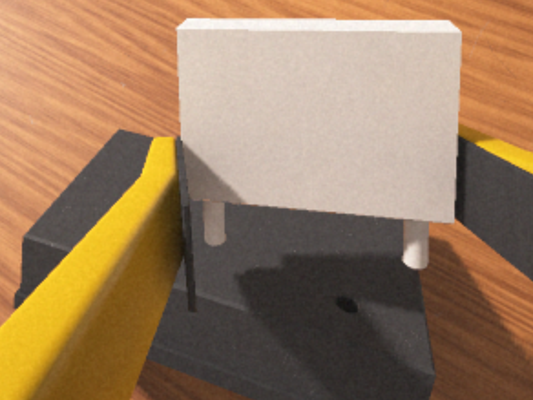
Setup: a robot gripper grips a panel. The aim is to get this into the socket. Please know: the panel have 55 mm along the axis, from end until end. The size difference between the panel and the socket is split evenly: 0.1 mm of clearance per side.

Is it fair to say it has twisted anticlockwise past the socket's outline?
Yes

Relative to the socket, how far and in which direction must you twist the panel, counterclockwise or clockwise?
Twist it 4° clockwise.

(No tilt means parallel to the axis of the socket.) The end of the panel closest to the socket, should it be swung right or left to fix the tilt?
It should be swung left.

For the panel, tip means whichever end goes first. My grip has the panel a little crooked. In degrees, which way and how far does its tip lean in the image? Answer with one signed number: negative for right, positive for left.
-10°

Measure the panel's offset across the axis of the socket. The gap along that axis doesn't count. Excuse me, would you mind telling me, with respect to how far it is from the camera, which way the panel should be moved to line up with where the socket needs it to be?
Farther from the camera

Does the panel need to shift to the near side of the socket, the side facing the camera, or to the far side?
far

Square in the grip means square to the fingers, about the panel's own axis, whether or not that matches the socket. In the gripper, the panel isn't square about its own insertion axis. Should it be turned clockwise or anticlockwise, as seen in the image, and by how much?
anticlockwise, 15°

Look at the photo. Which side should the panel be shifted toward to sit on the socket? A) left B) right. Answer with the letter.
A

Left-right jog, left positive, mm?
12 mm

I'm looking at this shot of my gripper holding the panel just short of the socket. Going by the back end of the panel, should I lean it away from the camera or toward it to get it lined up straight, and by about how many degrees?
Toward the camera, 3°
